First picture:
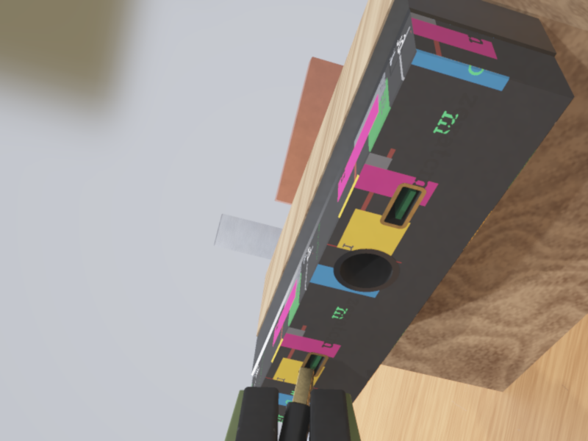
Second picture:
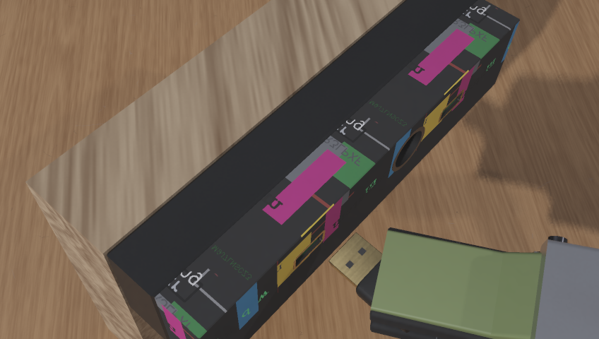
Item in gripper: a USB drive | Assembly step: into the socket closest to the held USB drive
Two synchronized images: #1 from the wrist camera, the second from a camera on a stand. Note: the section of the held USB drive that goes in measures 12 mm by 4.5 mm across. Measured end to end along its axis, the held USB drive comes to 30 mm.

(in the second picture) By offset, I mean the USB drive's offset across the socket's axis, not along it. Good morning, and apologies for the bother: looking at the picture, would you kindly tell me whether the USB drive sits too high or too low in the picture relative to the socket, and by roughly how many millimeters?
Too high, by 6.5 mm
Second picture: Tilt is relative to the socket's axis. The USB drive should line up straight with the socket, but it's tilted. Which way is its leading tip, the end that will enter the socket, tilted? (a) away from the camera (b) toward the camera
a
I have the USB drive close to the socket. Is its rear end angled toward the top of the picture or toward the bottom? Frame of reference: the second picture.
Bottom
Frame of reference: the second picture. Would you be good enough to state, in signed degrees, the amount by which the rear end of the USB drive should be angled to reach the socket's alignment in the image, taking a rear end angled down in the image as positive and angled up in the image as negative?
-3°
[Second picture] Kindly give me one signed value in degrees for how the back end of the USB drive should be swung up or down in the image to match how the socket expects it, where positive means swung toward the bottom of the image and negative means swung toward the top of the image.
-3°
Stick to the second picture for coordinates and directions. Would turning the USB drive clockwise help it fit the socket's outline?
Yes.
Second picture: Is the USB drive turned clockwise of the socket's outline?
No.
